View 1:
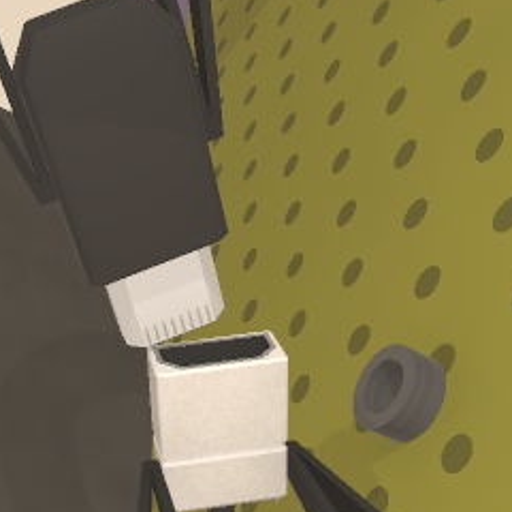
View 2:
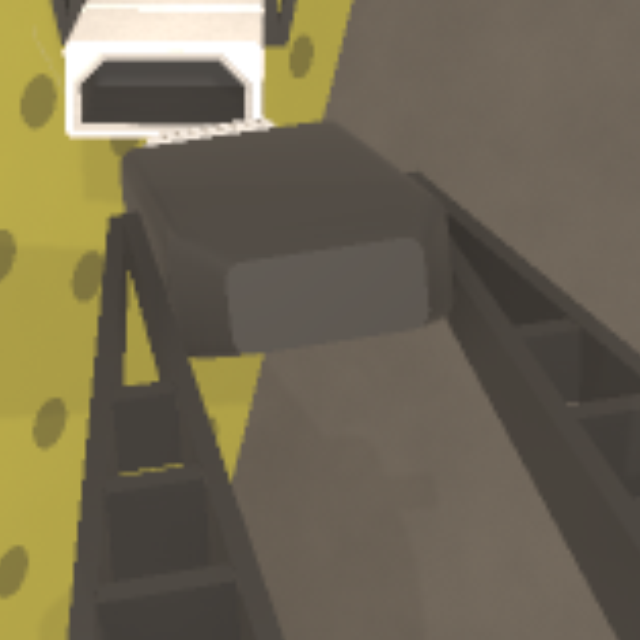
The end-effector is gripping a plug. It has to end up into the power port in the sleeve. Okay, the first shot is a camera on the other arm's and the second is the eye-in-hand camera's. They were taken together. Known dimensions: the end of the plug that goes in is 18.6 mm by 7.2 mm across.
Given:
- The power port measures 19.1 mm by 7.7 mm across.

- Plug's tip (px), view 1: (175, 325)
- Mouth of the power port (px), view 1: (215, 351)
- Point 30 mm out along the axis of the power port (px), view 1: (210, 181)
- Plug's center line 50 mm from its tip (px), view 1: (93, 46)
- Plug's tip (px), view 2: (211, 155)
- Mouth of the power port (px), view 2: (162, 92)
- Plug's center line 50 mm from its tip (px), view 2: (312, 277)
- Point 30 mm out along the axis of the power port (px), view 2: (141, 179)
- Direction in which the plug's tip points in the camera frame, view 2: [-0.09, -0.15, 0.98]
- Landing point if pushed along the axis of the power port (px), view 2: (212, 147)
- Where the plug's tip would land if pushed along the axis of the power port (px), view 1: (176, 339)
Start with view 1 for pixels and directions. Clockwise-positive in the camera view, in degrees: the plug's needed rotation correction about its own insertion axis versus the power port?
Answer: 6°
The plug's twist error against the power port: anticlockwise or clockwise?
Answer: The twist error is anticlockwise.
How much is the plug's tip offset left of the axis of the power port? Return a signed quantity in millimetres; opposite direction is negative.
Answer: 7
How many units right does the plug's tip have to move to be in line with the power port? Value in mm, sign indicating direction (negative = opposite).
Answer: 7
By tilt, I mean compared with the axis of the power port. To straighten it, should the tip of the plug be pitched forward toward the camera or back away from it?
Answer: The tip should be pitched forward toward the camera.
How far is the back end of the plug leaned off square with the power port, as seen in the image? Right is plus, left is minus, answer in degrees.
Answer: -11°
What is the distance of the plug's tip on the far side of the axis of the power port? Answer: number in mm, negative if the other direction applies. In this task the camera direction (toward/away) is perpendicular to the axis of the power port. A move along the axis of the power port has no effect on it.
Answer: 6
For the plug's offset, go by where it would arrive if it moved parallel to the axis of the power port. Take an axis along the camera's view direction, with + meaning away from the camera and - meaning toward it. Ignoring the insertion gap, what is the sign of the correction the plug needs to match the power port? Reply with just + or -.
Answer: -
